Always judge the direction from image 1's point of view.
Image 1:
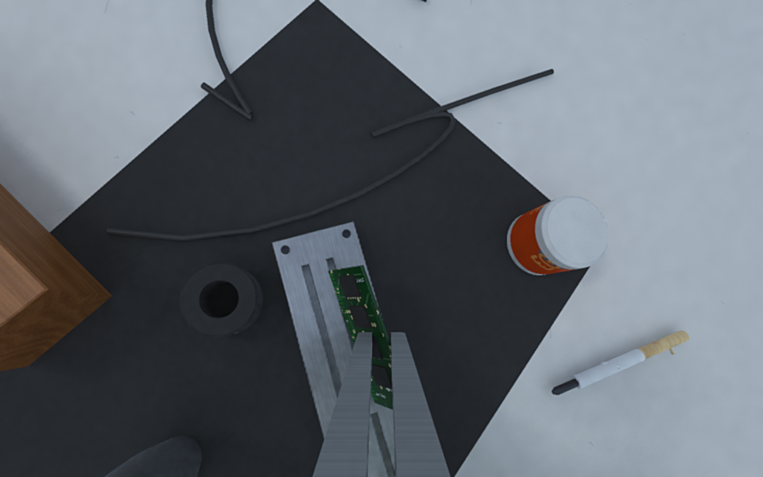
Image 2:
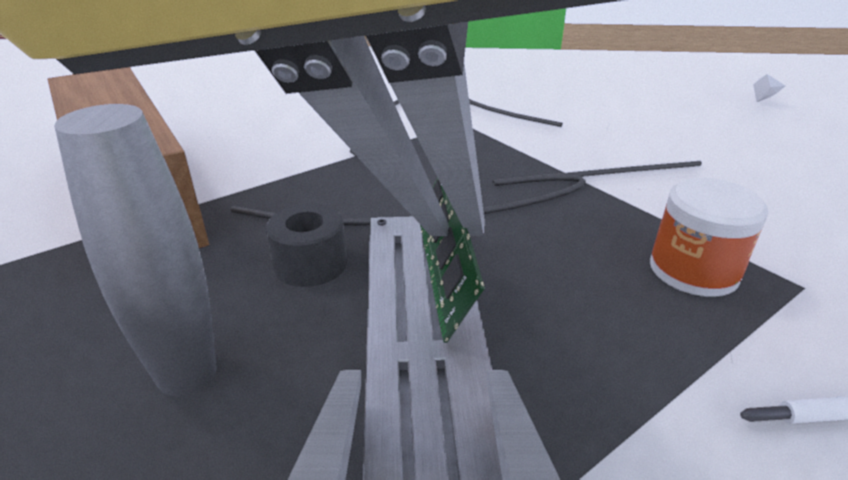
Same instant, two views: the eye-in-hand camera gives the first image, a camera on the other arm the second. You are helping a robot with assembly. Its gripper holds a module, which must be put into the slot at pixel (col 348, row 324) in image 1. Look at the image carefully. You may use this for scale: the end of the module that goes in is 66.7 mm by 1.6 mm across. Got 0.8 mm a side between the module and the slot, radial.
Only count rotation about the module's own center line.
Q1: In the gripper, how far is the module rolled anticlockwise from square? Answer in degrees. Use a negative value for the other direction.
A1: 23
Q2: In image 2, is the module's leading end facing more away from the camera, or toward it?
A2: Away
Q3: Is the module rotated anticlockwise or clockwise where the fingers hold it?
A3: Anticlockwise
